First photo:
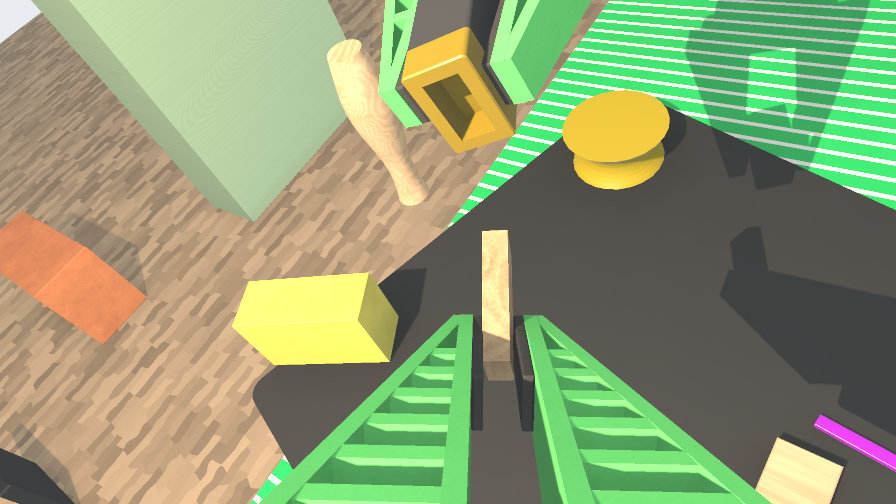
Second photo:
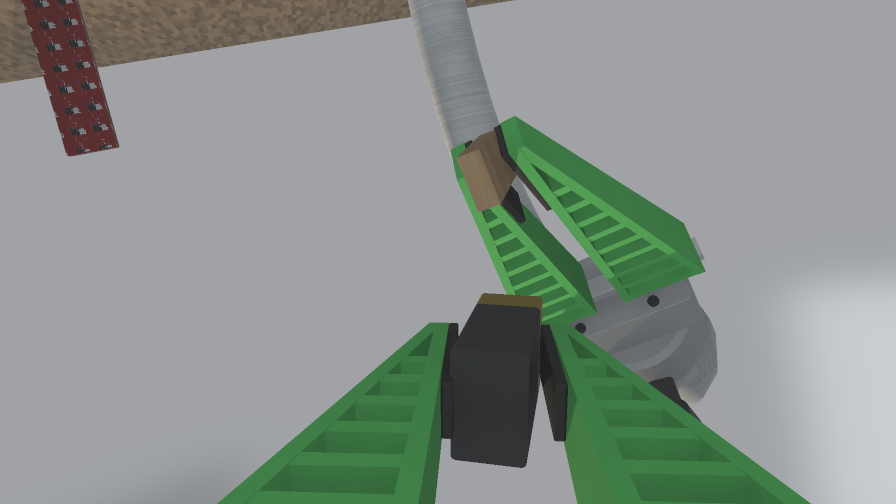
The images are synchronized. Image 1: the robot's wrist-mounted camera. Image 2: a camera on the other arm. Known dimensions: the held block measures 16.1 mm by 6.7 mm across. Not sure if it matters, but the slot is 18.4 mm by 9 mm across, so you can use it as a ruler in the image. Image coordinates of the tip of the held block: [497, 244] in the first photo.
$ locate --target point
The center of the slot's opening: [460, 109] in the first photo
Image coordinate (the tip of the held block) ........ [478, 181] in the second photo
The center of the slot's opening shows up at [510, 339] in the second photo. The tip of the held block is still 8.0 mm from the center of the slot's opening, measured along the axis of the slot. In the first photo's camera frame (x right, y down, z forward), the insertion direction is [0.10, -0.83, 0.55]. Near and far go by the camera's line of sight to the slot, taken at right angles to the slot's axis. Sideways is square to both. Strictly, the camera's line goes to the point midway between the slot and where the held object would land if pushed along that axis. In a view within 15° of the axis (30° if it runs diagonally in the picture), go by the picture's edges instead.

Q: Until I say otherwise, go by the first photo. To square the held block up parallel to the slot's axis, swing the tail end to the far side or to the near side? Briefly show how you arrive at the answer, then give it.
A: Leading end at [497, 244]
30 mm back along its center line: [498, 349]
If it were straight, that would be at [491, 344]
The difference has a component of 5.0 px to the far side
At about 1.7 px/mm, that's 5.0 / 1.7 = 2.9 mm
Its tail end leans asin(2.9 / 30) = 6° that way, so its leading end points to the near side
Answer: Near side
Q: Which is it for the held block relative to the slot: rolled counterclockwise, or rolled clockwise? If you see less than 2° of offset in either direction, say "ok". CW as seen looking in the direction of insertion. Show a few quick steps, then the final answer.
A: Across its leading end, its midline runs from [485, 245] to [509, 244]
Matched to the slot, that would run from [486, 247] to [508, 242]
So it's rolled about 21° clockwise
Answer: Clockwise
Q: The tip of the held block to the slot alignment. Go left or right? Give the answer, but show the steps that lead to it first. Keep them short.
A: Leading end at [497, 244], slot at [460, 109]
Gap along the axis ≈ 8.0 mm
Pushed straight in, it lands at [498, 221]
Its miss has a component of 47.5 px right
Scale that way ≈ 3.94 px/mm
Offset = 47.5 / 3.94 = 12.1 mm
Answer: Left
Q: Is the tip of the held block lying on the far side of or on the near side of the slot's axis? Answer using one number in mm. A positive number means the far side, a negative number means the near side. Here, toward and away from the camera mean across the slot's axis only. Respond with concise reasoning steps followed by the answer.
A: The first photo: leading end at [497, 244], slot at [460, 109]
The second photo: leading end at [478, 181], slot at [510, 339]
Let g be the gap along the axis, d the offset away from the first photo's camera, and s the offset to the right in the first photo
s ≈ 12.0 mm
In the first photo it looks 34.7 mm out along the axis: 0.69 g + 0.72 d - 0.04 s = 34.7
In the second photo it looks -21.2 mm across the axis (right is positive): -0.72 d + 0.7 s = -21.2
Solving: g = 8.1 mm, d = 41.1 mm
Answer: 41.1
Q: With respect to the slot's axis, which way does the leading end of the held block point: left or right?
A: Left
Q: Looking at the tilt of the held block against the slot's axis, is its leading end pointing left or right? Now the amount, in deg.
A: 4° left
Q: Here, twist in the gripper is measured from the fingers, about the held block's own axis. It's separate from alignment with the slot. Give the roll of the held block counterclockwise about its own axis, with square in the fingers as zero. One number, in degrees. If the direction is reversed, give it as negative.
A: 7
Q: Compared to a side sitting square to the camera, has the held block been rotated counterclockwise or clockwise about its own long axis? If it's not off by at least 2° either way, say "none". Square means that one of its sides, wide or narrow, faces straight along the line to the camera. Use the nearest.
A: Counterclockwise
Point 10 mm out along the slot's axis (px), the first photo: [456, 141]
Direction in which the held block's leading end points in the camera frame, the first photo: [0.03, -0.88, 0.47]
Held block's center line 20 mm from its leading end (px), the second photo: [490, 165]
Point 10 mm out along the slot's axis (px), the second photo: [515, 327]
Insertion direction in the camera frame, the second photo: [-0.22, 0.23, -0.95]
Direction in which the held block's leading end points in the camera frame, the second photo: [-0.22, 0.34, -0.91]
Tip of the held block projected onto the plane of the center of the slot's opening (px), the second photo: [473, 185]
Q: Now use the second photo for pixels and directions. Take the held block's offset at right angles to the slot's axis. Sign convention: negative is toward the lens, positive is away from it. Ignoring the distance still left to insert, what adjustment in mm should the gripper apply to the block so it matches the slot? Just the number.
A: 31.5
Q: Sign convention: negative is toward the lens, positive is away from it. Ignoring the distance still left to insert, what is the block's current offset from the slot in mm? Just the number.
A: -31.5
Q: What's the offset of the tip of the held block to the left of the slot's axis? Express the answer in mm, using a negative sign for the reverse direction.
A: 29.1
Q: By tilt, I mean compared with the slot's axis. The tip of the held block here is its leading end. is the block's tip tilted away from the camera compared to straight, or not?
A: yes
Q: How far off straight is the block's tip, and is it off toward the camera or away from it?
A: 6°, away from the camera
